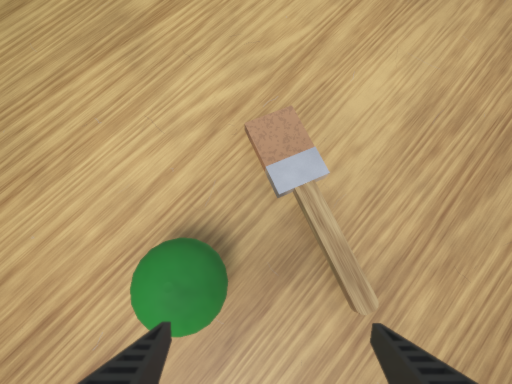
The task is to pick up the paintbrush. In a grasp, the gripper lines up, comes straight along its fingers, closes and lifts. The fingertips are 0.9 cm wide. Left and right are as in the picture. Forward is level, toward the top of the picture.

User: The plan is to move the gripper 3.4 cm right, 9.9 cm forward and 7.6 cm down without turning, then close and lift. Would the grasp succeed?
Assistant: No

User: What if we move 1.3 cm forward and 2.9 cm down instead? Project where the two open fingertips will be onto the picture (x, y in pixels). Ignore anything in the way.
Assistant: (189, 291) and (343, 292)

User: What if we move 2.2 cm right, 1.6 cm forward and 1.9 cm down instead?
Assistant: (229, 285) and (393, 287)
